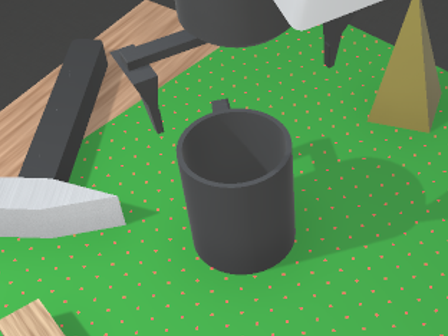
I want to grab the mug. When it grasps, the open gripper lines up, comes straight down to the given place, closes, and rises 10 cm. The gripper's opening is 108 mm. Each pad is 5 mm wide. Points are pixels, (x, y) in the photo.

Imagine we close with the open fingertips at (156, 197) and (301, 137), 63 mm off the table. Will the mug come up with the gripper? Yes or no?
Yes
